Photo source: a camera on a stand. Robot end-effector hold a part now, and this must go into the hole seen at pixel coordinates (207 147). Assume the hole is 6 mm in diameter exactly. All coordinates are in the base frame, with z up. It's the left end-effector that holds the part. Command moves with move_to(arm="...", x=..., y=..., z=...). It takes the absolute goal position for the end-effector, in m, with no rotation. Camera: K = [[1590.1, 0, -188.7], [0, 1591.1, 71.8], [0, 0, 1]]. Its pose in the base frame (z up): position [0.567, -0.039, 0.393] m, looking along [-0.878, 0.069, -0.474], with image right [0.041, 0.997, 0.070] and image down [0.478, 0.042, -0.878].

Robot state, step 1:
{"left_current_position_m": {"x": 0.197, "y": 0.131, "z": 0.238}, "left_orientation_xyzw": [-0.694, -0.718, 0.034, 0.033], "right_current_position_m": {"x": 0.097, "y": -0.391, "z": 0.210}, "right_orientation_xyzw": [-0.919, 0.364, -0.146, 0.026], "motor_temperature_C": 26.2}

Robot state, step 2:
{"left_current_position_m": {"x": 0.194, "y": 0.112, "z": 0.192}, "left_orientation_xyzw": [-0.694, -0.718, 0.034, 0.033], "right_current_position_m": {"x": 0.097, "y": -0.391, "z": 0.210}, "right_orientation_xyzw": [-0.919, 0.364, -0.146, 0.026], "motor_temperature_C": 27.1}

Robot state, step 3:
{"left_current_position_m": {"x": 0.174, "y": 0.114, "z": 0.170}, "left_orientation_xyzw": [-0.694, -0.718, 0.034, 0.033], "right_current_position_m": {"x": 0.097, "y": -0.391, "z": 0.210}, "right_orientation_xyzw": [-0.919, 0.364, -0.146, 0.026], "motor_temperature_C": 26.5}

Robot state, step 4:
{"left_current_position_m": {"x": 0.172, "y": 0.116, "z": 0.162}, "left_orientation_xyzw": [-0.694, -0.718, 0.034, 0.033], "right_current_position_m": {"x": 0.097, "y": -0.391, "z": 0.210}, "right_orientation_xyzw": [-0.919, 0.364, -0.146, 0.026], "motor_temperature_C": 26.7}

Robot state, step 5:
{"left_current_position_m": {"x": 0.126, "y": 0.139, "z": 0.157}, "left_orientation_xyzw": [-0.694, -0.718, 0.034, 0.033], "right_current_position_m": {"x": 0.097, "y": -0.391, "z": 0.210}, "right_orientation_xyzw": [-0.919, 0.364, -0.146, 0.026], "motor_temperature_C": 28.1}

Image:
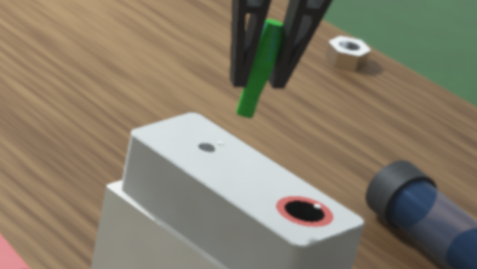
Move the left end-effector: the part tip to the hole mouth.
move_to(arm="left", x=0.107, y=0.137, z=0.133)
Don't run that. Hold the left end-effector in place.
move_to(arm="left", x=0.126, y=0.139, z=0.157)
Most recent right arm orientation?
[-0.919, 0.364, -0.146, 0.026]
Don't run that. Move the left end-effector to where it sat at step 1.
move_to(arm="left", x=0.197, y=0.131, z=0.238)
